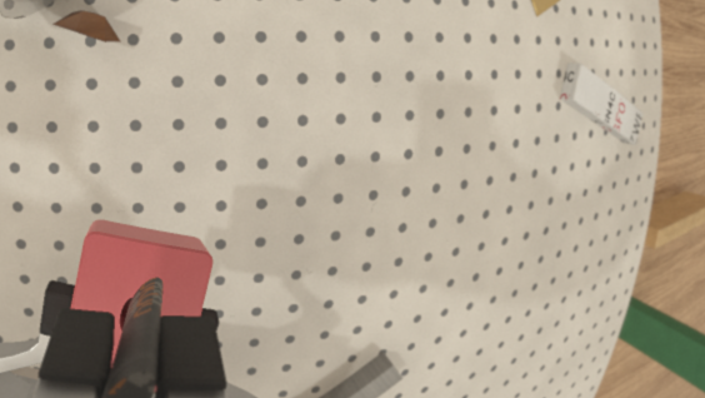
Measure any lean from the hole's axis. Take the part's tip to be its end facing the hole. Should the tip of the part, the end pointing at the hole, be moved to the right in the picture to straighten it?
No

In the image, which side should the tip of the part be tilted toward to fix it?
Left

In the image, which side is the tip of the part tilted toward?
Right

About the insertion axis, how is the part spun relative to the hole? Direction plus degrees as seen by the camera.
CW 21°

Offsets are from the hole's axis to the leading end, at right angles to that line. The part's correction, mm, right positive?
-3.0 mm

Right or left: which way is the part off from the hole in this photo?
It's off to the right.

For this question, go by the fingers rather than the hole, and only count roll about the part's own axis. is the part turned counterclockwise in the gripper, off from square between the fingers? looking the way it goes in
no

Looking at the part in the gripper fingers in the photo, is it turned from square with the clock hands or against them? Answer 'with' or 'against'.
with

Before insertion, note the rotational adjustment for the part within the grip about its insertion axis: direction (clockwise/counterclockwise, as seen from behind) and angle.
Counterclockwise, 29°

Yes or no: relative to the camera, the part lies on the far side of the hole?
No
